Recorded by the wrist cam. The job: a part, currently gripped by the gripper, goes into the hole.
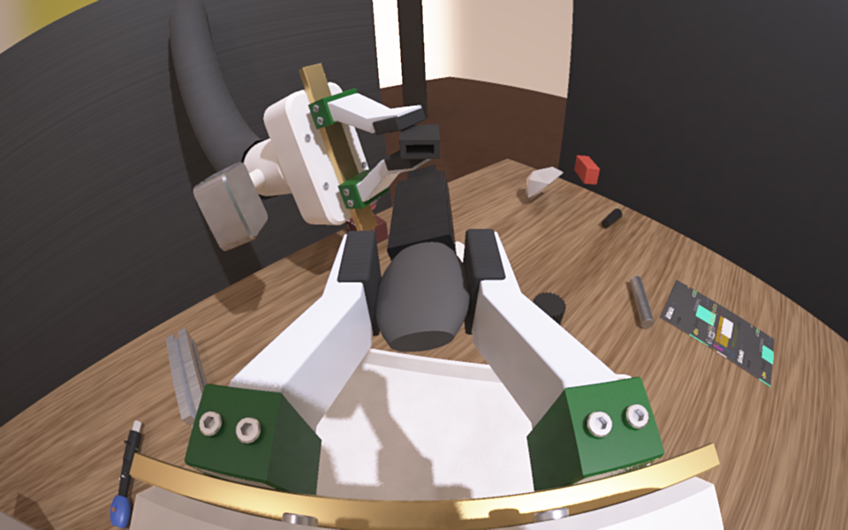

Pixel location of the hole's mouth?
[419, 149]
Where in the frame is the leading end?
[422, 171]
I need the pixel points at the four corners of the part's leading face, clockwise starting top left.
[408, 171], [434, 164], [436, 170], [410, 177]
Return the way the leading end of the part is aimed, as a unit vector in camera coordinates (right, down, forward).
[0.01, -0.66, 0.76]
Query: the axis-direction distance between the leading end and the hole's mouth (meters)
0.0253
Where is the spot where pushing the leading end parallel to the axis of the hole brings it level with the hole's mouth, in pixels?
[422, 149]
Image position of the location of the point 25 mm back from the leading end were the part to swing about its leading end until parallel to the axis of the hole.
[422, 200]
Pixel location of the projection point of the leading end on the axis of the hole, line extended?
[419, 170]
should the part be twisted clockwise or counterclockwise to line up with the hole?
clockwise
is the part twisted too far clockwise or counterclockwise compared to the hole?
counterclockwise
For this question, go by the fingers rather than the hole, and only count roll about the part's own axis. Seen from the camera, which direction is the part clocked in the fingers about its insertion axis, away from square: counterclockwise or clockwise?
counterclockwise
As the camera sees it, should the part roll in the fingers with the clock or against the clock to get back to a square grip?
with the clock
